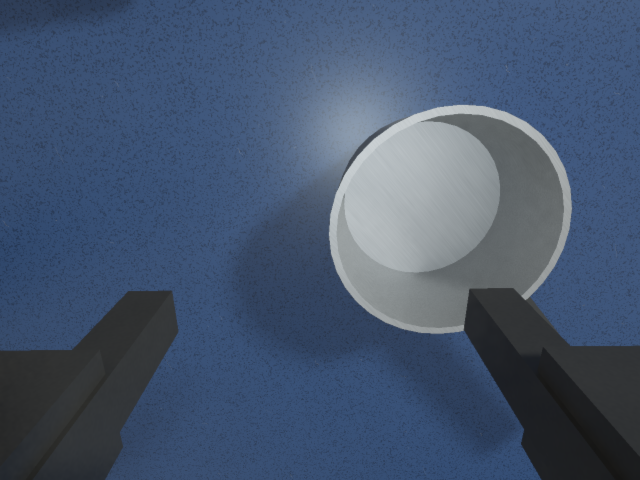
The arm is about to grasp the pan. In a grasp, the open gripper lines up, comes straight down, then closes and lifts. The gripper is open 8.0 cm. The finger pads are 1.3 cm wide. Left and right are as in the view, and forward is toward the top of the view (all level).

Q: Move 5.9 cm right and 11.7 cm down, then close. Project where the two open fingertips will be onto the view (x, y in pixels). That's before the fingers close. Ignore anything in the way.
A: (353, 200) and (497, 199)

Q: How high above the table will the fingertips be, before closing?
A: 2.0 cm

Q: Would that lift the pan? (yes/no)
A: no

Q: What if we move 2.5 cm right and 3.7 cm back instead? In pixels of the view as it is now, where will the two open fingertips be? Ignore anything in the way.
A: (270, 412) and (528, 411)

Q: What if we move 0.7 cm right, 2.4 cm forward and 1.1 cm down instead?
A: (205, 216) and (488, 214)

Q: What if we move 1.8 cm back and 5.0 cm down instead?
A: (223, 286) and (417, 284)

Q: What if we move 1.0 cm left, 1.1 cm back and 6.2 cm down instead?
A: (206, 258) and (390, 256)
